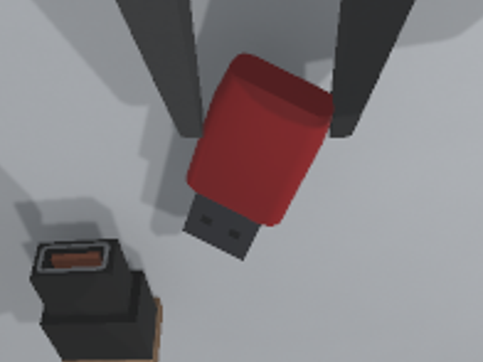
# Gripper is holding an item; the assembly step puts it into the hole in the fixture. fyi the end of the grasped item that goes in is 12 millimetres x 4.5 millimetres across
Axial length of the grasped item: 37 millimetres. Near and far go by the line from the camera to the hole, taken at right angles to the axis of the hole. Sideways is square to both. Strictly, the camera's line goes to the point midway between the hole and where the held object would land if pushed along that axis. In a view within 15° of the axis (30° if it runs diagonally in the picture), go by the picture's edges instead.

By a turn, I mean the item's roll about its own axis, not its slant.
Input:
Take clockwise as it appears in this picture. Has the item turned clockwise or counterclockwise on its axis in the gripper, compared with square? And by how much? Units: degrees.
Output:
21° clockwise
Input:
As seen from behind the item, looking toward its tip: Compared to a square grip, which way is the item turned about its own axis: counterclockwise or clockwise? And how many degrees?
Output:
21° clockwise
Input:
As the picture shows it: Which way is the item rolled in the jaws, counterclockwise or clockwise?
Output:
Clockwise
